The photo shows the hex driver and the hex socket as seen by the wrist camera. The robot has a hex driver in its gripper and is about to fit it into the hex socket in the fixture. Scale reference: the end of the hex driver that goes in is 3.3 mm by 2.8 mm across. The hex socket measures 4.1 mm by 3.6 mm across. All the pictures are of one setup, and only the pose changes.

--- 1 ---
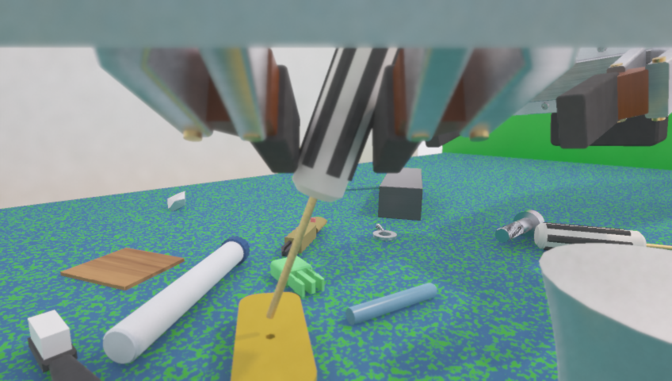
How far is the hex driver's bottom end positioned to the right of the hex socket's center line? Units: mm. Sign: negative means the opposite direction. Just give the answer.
0
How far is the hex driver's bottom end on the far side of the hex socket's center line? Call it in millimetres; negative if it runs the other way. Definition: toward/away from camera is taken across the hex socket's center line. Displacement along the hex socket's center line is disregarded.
2
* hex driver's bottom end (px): [269, 317]
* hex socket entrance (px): [270, 335]

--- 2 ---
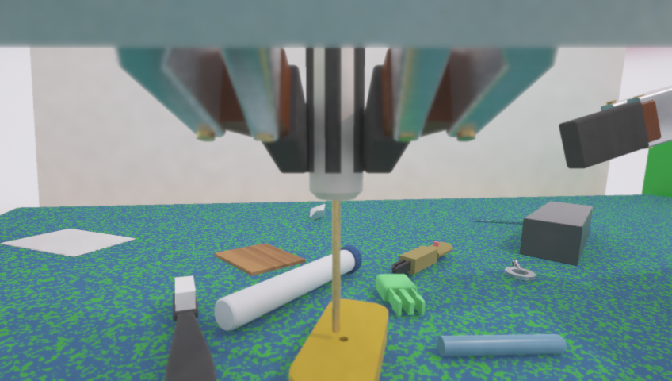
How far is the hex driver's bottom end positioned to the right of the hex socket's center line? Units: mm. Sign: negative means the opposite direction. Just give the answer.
-3
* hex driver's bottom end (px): [336, 331]
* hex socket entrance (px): [343, 338]

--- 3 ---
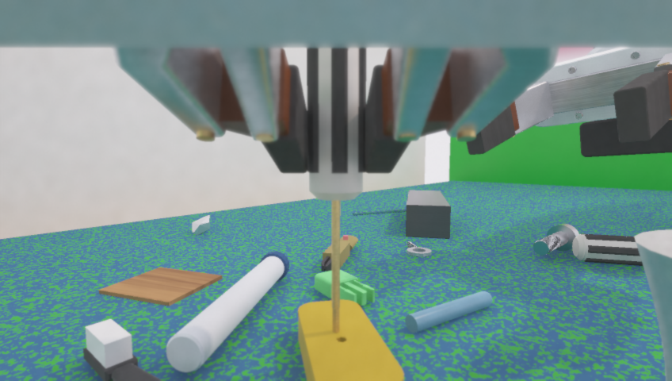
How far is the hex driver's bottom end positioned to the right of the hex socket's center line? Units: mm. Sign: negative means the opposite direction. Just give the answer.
-2
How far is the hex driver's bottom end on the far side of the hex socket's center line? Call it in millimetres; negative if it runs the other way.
6
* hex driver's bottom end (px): [335, 331]
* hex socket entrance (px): [341, 339]

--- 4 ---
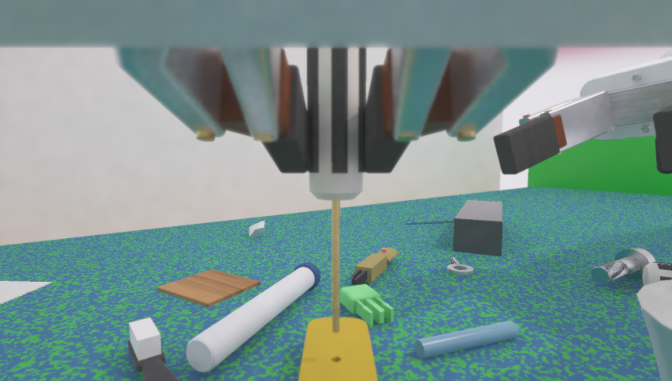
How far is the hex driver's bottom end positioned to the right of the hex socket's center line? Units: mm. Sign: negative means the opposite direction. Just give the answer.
0
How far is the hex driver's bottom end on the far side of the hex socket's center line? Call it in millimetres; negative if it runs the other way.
0
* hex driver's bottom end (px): [335, 331]
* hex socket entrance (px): [335, 358]

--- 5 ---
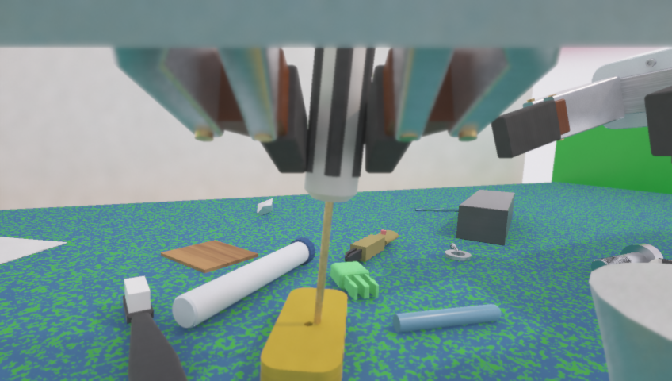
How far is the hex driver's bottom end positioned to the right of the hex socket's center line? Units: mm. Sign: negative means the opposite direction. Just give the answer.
4
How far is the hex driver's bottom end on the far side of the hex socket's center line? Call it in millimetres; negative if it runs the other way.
0
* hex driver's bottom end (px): [317, 322]
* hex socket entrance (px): [308, 323]

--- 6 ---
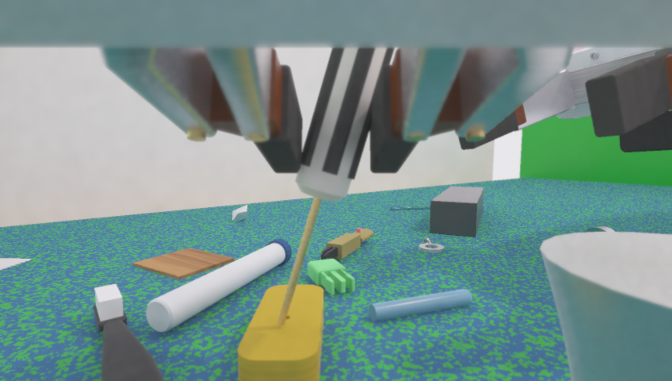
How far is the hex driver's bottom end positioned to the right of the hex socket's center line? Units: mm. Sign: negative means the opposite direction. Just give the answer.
-2
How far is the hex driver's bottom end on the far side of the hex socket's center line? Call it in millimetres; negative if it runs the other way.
-9
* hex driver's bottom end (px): [280, 323]
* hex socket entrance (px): [285, 317]
